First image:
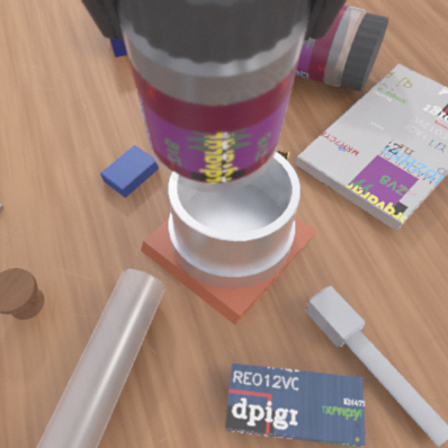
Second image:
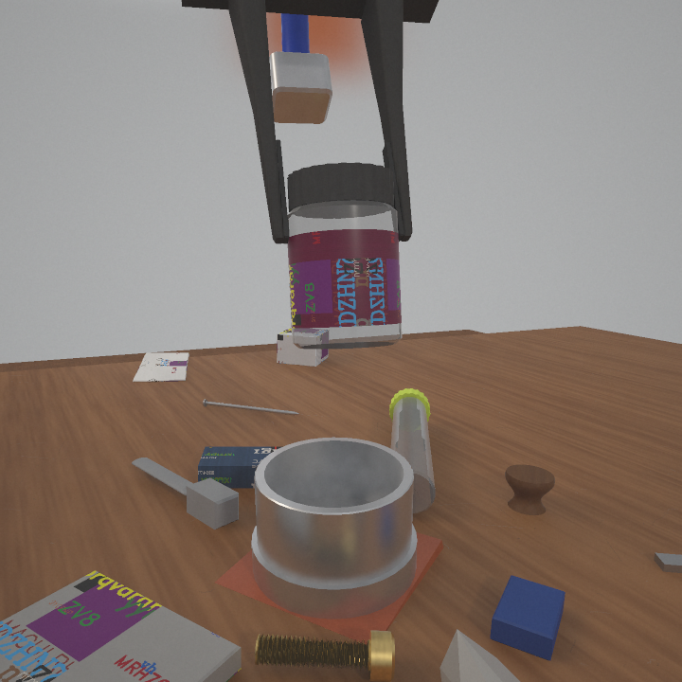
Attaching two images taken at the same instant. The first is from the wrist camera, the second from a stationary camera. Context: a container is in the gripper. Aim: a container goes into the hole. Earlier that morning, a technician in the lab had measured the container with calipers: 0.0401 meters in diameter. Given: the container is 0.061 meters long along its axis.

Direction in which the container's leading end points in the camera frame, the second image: [0.04, 1.00, 0.05]

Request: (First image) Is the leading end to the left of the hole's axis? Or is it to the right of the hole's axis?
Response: Left

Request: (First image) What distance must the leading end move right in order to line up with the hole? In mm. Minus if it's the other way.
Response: 8

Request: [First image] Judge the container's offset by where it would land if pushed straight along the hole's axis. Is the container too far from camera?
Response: No
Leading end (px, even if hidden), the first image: (213, 139)

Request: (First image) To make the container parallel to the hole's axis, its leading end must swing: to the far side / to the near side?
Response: Near side

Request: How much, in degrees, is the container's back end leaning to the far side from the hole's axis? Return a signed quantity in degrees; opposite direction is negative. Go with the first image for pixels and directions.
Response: -12
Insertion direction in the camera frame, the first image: [0.00, 0.51, 0.86]
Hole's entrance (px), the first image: (234, 185)
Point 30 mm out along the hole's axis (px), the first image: (238, 128)
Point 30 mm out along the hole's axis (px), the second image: (333, 389)
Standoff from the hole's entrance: 41 mm
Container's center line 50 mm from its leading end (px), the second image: (341, 207)
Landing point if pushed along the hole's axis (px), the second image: (347, 446)
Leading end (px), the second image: (347, 345)
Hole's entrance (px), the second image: (334, 470)
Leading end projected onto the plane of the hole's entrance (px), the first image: (213, 218)
